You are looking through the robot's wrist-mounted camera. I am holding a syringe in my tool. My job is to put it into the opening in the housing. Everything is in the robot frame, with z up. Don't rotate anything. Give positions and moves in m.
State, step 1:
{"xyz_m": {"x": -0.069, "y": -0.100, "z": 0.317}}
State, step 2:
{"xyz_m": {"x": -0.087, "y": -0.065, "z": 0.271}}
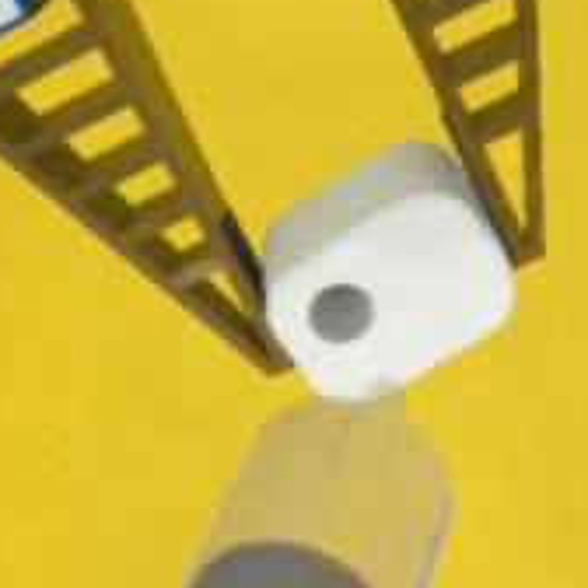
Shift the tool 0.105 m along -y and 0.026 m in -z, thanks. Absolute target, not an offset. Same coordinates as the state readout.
{"x": -0.087, "y": -0.170, "z": 0.245}
